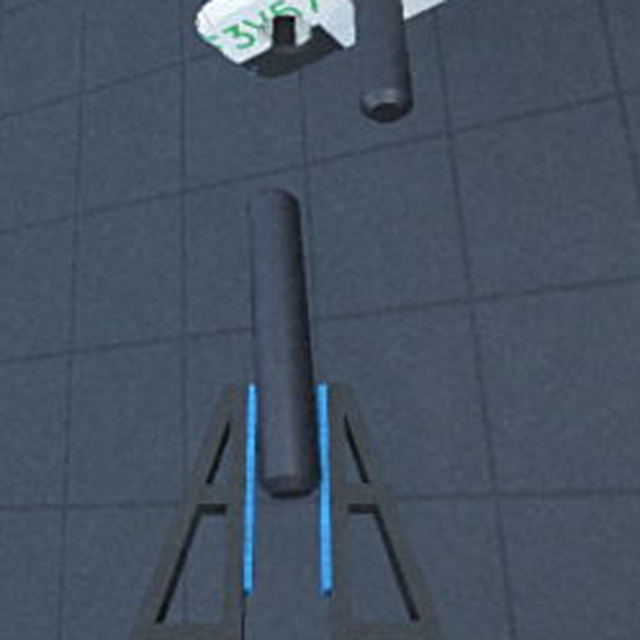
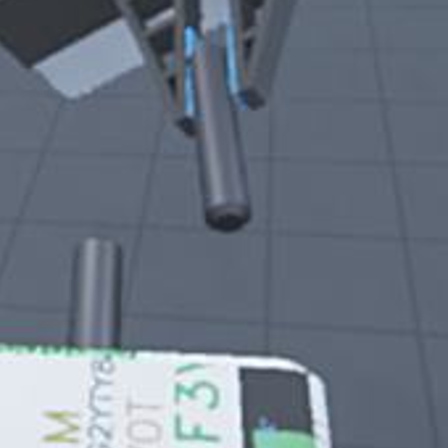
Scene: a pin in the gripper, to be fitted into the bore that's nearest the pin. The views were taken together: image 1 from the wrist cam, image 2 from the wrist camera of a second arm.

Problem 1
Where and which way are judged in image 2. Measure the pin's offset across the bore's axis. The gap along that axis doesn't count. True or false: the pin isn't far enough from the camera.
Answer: False

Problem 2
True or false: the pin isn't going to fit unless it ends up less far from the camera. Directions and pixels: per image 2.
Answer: True

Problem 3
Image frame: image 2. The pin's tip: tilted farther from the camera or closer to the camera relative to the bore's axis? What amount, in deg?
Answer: 2 degrees closer

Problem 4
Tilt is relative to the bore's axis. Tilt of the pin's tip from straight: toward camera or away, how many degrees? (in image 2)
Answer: Toward, 2°

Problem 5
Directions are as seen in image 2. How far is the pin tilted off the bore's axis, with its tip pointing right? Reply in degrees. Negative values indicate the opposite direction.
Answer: 3

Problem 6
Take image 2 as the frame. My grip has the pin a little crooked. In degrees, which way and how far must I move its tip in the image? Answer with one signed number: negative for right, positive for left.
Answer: 3°
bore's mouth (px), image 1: [286, 34]
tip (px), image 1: [272, 197]
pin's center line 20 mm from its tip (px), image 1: [282, 342]
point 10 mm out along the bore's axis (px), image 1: [286, 87]
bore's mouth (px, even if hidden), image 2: [217, 390]
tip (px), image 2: [228, 223]
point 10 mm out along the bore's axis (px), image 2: [214, 322]
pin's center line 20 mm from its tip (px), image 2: [216, 125]
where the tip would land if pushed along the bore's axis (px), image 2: [237, 393]
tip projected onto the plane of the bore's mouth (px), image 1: [274, 43]
